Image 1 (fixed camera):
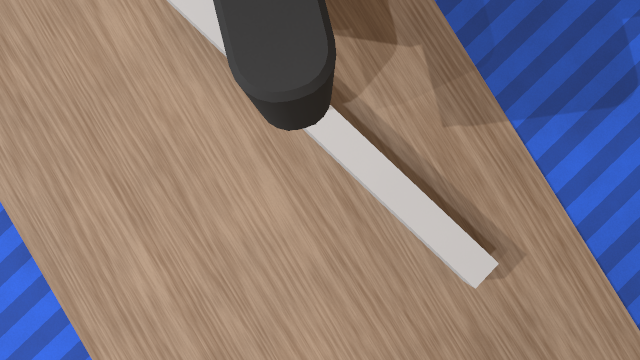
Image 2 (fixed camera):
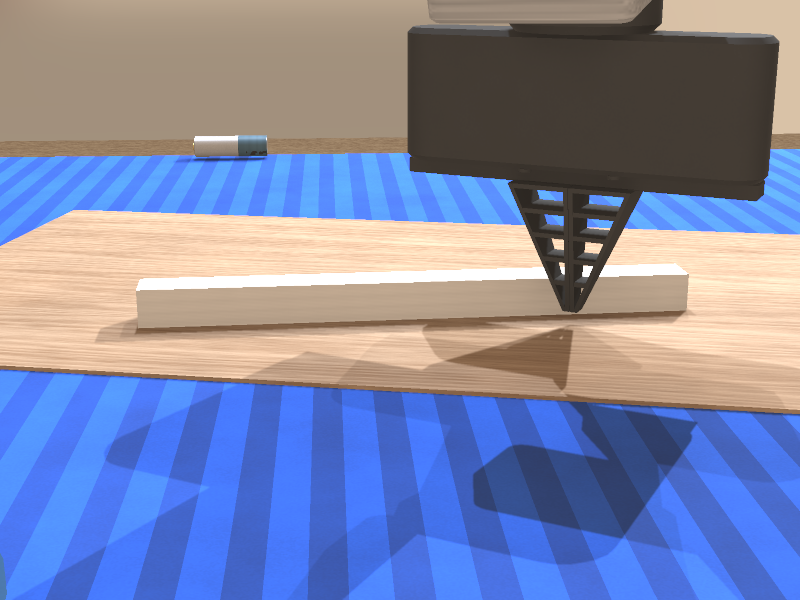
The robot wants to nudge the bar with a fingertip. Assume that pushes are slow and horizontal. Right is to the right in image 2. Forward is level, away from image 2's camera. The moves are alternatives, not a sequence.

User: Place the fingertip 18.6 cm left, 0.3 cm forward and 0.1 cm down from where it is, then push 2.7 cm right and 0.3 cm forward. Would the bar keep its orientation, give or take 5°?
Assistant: Yes.

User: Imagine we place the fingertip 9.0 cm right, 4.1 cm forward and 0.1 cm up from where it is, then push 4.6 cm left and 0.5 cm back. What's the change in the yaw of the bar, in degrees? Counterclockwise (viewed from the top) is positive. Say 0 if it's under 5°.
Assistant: 0

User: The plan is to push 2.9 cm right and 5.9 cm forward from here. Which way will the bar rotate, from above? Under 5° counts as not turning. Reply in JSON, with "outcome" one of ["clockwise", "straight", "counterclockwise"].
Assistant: {"outcome": "counterclockwise"}

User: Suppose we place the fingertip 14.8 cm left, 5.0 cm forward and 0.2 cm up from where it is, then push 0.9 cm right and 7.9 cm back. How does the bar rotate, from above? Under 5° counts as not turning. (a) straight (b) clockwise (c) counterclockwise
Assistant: c

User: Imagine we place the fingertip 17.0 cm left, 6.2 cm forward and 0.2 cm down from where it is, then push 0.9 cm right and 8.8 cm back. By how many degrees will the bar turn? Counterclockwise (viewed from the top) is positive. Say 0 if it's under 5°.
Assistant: 19

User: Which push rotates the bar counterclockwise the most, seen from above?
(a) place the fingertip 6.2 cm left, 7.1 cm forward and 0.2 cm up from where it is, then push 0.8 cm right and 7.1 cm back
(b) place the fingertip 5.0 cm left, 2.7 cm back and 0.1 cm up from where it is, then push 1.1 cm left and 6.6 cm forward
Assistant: (b)

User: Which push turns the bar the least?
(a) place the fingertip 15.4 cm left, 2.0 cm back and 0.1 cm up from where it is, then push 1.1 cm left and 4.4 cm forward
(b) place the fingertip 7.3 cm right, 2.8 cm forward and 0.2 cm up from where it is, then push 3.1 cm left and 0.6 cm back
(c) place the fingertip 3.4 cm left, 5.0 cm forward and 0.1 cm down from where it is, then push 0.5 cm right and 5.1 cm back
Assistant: (b)

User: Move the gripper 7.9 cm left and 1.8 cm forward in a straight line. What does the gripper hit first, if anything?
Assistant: The bar
